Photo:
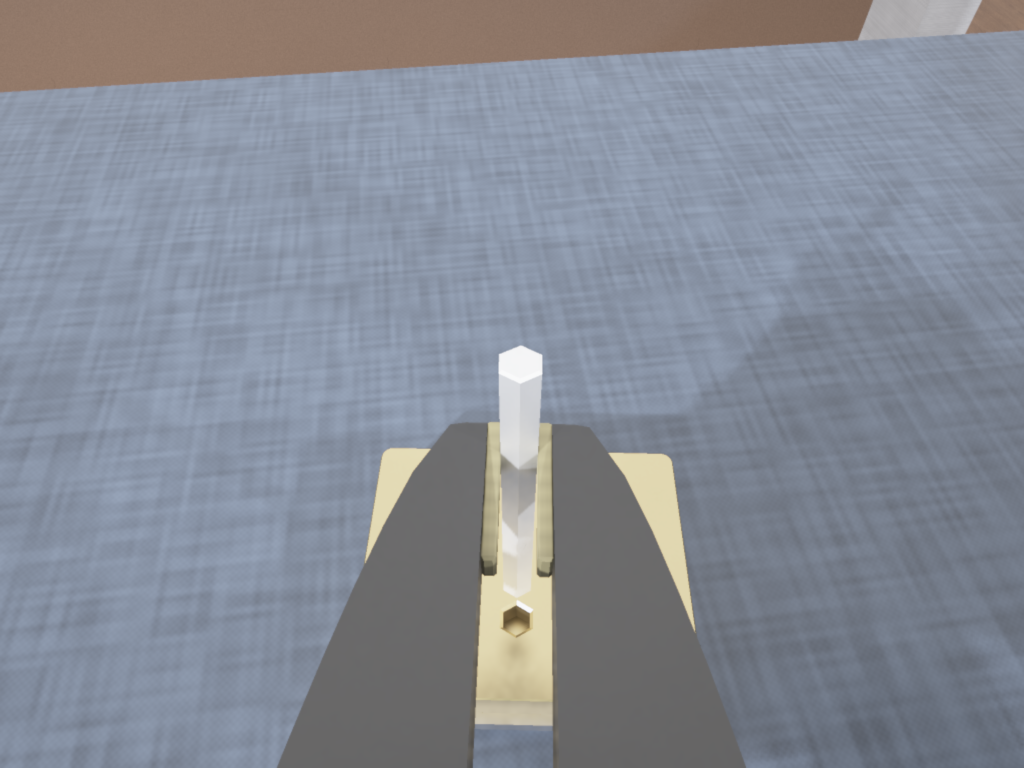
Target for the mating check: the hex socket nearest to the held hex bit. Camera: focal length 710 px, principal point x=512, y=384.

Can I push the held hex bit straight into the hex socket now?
Yes. It's lined up and straight, so slide it straight in.

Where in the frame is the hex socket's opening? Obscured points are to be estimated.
x=516, y=618

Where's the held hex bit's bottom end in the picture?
x=517, y=583

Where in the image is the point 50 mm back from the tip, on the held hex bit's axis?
x=519, y=455

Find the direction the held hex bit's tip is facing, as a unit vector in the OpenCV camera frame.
[0.00, 0.63, 0.78]

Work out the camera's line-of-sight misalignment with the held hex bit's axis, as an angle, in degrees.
23 degrees

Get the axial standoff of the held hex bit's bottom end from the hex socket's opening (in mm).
21 mm

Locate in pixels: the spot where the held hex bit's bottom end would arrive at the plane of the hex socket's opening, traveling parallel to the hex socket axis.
x=516, y=619

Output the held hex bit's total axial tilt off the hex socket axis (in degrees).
0 degrees
